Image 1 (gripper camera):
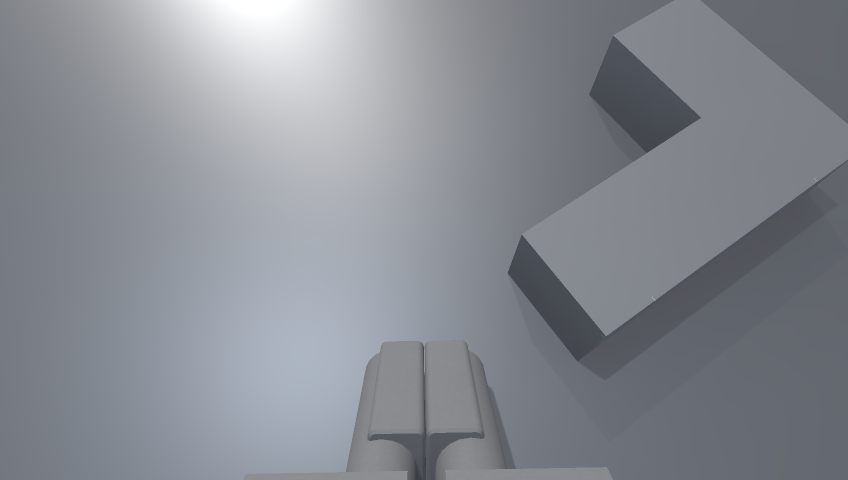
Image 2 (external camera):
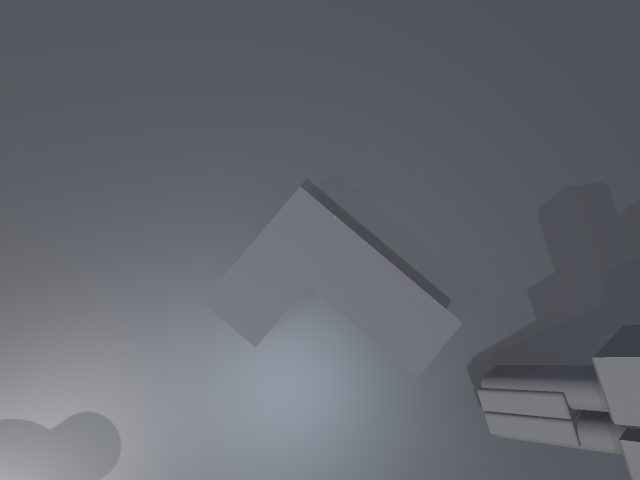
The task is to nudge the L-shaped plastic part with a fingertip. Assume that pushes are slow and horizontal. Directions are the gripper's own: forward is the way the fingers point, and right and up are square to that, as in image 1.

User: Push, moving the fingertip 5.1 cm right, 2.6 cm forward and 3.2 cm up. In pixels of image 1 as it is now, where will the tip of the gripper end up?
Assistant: (623, 219)

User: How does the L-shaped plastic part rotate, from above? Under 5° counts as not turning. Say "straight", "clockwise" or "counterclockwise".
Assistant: straight

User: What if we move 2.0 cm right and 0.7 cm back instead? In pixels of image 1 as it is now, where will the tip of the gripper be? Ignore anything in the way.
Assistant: (520, 402)

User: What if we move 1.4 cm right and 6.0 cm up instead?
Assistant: (493, 113)

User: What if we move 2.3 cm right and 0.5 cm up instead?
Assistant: (527, 367)
